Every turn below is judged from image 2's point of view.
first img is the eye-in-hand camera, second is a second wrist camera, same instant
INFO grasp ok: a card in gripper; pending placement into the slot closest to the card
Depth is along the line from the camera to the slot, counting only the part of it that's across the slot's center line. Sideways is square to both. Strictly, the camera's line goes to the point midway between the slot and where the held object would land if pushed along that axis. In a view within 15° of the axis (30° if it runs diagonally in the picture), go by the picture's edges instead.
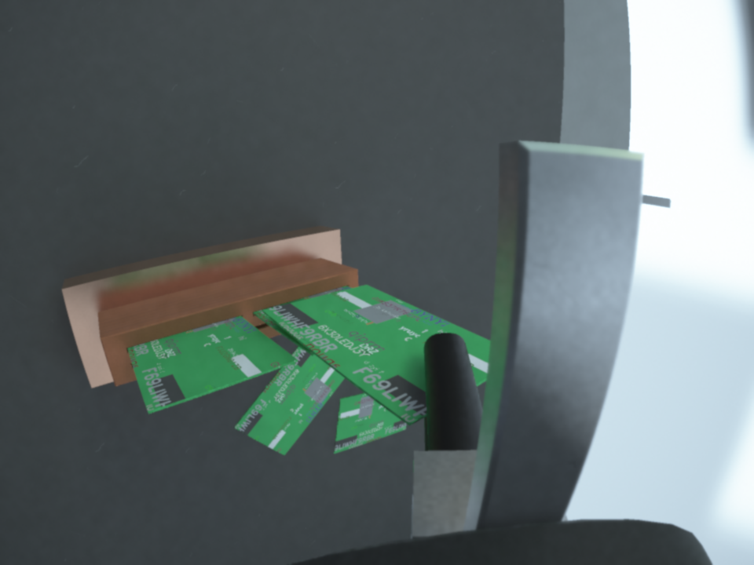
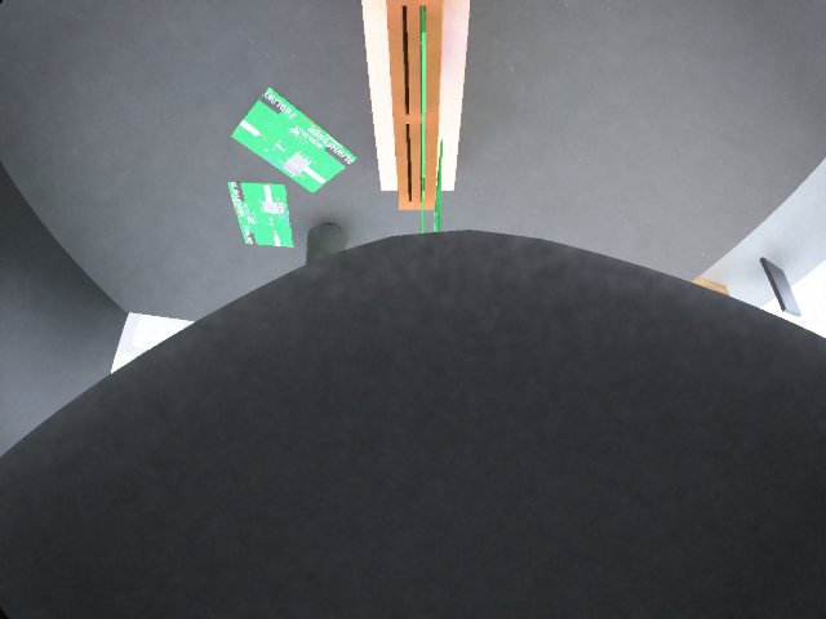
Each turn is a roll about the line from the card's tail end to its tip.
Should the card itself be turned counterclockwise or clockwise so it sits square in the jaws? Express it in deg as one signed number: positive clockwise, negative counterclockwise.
-2
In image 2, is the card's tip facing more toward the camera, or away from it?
Away
